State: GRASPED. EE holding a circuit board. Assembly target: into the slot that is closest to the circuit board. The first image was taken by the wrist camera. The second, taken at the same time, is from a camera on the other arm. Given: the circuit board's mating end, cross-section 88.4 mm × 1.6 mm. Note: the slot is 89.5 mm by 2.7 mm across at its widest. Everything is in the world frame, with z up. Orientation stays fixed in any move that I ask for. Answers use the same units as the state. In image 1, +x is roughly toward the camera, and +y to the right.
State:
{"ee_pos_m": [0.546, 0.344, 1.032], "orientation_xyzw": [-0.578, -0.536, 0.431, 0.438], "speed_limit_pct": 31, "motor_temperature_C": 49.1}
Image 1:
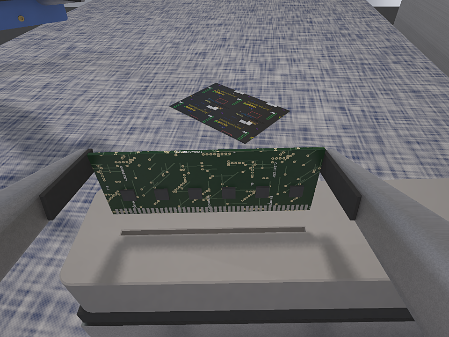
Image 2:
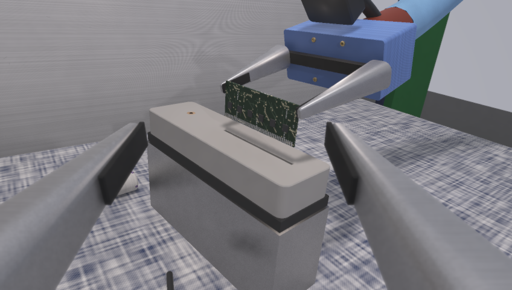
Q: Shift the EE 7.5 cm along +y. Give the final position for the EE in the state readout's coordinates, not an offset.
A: [0.546, 0.419, 1.032]
